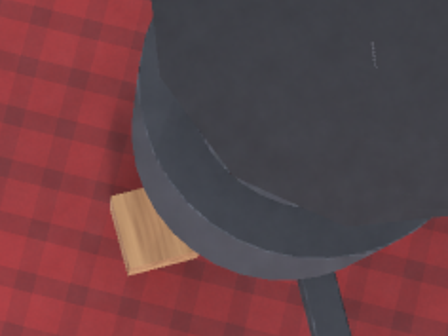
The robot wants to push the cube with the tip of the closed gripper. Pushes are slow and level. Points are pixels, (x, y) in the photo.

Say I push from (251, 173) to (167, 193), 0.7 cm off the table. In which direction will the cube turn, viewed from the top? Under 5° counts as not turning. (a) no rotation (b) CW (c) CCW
c

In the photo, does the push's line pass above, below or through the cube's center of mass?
Above it

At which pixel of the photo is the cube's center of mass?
(154, 228)
